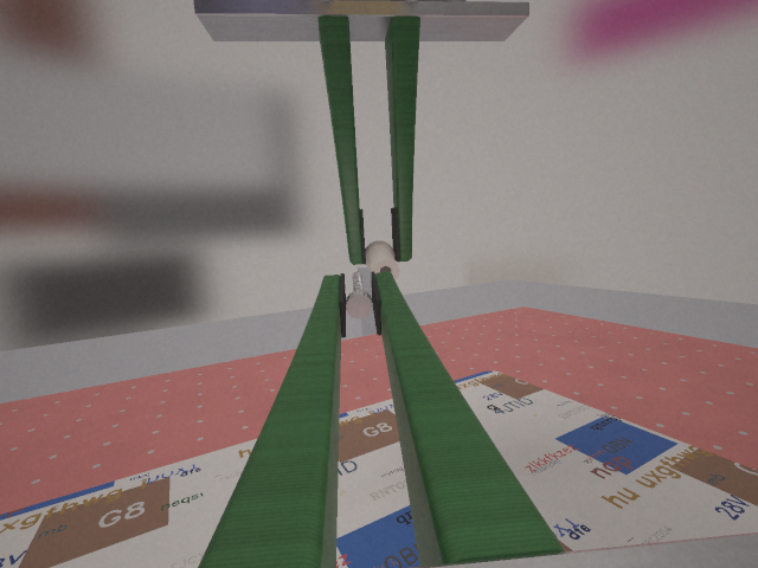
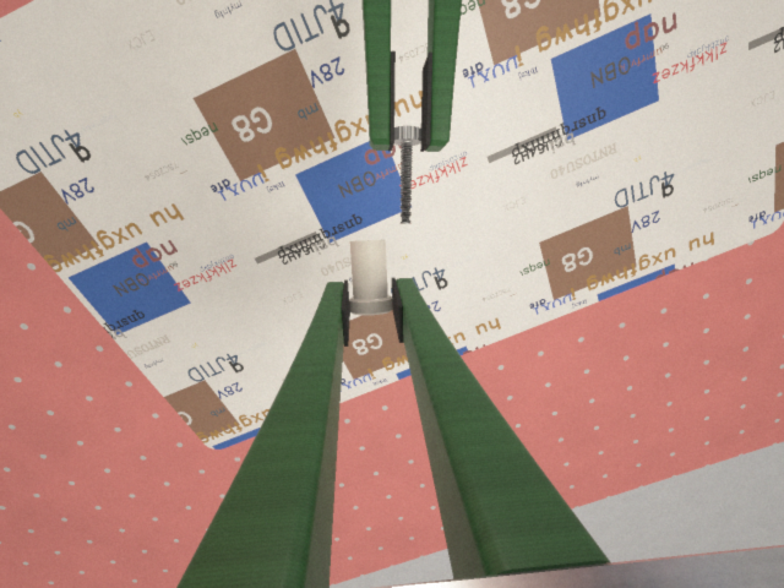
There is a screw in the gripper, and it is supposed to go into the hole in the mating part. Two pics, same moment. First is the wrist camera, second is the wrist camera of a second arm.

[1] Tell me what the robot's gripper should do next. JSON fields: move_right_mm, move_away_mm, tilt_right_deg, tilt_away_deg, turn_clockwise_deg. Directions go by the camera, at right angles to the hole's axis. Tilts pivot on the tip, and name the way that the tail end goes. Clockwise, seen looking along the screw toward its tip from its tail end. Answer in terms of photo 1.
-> {"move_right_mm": 11.9, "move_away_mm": 4.7, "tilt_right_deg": 3, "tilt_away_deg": 1, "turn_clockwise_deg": 0}
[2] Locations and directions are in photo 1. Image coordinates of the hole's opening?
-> (385, 272)
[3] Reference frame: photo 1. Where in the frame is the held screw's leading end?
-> (357, 275)
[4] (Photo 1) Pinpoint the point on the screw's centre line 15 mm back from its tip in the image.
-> (358, 289)
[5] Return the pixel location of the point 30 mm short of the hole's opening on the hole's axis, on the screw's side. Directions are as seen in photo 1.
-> (398, 302)
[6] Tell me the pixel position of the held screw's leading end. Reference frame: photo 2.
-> (405, 224)
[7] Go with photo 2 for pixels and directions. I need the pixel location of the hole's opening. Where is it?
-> (367, 240)
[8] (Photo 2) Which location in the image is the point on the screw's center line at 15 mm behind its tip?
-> (406, 176)
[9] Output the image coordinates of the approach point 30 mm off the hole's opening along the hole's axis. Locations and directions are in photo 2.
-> (362, 146)
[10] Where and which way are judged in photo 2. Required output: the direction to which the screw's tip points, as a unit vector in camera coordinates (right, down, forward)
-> [-0.01, 0.99, 0.14]
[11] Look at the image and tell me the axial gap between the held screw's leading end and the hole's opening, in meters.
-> 0.005
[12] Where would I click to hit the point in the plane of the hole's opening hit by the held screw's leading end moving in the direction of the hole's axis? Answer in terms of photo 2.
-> (406, 238)
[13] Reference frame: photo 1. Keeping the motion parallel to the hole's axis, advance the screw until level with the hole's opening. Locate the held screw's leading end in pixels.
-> (356, 271)
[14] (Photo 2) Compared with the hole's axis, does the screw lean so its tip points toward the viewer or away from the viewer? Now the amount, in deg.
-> 0.0 degrees
